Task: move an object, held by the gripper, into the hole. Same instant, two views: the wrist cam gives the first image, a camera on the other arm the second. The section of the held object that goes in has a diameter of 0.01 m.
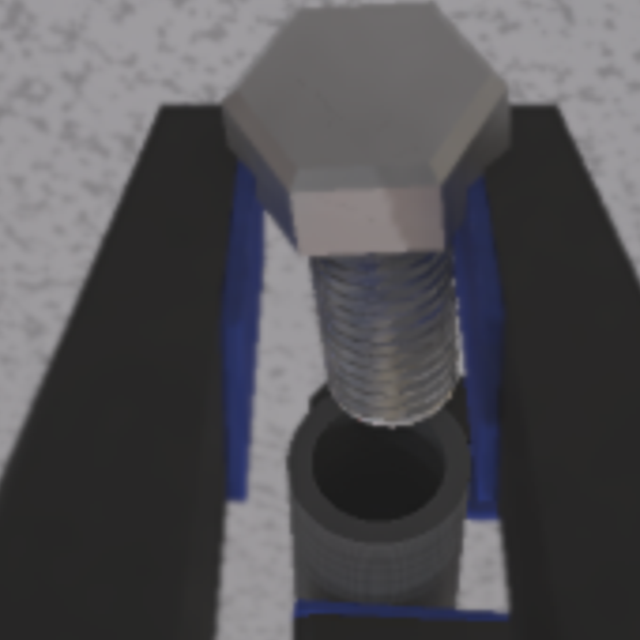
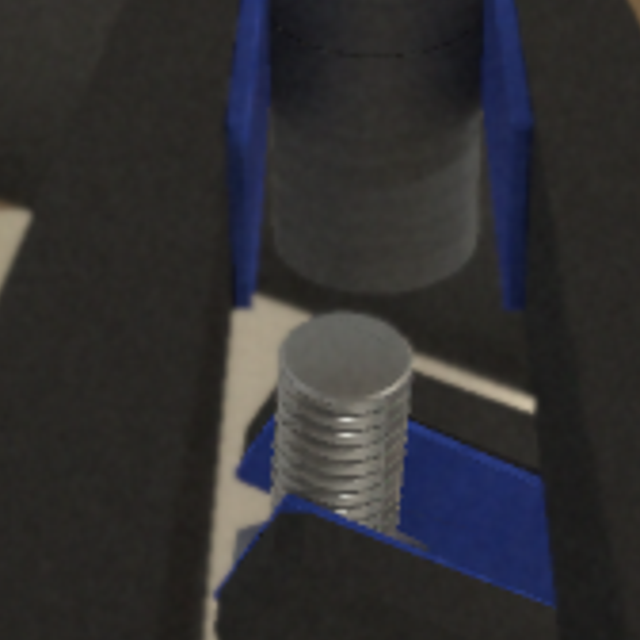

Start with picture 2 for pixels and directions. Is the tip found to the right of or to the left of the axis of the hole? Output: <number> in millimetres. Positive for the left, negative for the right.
2.1
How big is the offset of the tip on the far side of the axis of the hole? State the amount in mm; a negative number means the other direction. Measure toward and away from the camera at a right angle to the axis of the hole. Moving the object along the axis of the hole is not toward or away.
-0.9
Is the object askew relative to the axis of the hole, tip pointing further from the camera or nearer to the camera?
Nearer
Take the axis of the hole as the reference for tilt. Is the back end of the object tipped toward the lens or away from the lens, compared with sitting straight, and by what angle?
Away from the lens, 4.3°
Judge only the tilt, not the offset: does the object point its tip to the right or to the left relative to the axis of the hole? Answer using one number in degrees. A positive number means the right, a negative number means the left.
3.5
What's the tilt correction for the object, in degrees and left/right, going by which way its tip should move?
3.5° left
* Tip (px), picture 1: [393, 374]
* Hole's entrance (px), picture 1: [378, 462]
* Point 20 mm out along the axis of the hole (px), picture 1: [381, 324]
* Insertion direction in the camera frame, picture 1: [0.01, 0.69, 0.73]
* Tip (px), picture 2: [346, 354]
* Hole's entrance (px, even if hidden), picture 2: [375, 233]
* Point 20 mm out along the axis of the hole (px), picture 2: [374, 451]
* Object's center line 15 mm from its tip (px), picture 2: [335, 497]
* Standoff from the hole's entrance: 10.0 mm
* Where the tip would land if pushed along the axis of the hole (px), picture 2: [345, 240]
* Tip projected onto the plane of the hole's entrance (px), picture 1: [391, 439]
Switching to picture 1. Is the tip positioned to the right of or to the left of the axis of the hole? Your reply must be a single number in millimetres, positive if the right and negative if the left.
0.9
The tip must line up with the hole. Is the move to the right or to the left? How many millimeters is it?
Left, 0.9 mm
